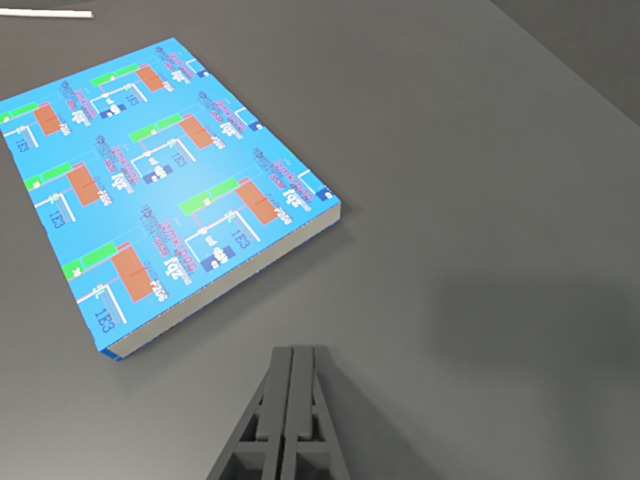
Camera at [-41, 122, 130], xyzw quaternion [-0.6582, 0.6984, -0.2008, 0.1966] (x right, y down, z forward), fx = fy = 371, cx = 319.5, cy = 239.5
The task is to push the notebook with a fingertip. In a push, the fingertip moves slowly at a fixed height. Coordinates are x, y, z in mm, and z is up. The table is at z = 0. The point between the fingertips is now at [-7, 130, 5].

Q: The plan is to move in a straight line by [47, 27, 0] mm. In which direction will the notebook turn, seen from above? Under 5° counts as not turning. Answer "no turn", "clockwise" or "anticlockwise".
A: no turn

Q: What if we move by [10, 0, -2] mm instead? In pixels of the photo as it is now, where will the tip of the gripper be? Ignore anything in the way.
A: [294, 330]

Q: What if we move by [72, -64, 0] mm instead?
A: [436, 185]

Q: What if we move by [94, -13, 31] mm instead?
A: [317, 97]
